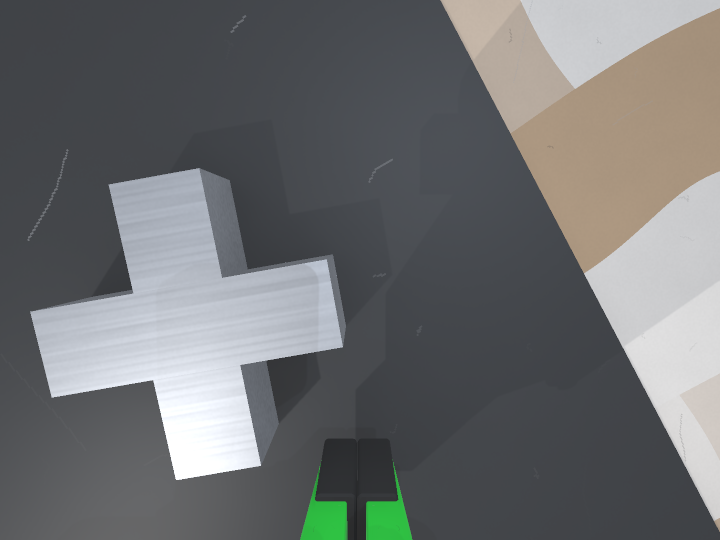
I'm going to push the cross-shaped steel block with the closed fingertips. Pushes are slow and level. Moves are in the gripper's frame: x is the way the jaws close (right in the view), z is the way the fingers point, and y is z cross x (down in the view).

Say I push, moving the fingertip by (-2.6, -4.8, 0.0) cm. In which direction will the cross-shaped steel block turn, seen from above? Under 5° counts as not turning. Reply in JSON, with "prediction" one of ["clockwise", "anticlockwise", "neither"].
{"prediction": "anticlockwise"}

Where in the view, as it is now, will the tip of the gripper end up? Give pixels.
(259, 310)
